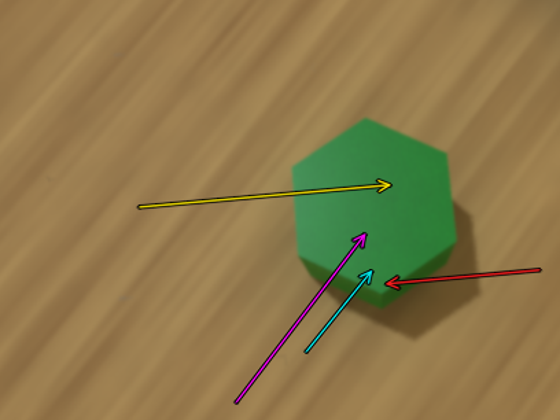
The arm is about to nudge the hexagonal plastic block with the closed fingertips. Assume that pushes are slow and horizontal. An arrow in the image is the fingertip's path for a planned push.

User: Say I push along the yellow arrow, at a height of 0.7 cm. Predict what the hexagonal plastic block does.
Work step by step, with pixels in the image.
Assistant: The push goes from [139, 207] to [389, 185].
In the image, it goes mostly right.
The center of mass is at [374, 218]. Projected to the push's height, it's at [374, 225].
The push's line passes above the center of mass.
Pushing right, above the center of mass, turns it clockwise.
Answer: It slides, and turns clockwise by about 55° (seen from above).
